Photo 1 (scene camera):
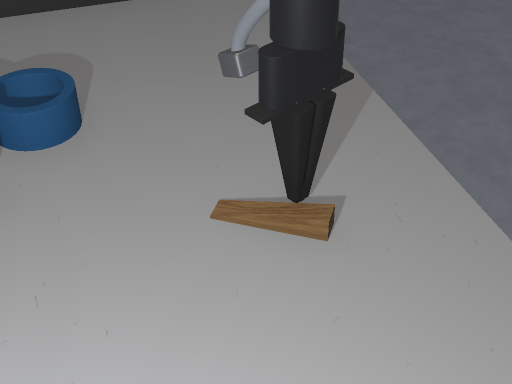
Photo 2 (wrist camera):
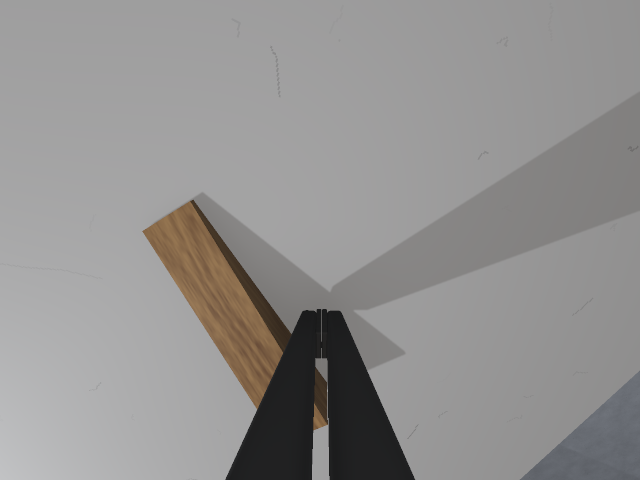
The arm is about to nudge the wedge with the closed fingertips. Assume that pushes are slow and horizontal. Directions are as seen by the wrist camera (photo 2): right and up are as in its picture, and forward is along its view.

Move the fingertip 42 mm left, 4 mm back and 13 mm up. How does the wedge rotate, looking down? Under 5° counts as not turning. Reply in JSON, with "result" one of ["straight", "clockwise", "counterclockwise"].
{"result": "counterclockwise"}

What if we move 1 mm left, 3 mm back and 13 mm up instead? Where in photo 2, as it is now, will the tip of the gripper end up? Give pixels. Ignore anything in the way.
[318, 292]

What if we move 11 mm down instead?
[321, 344]
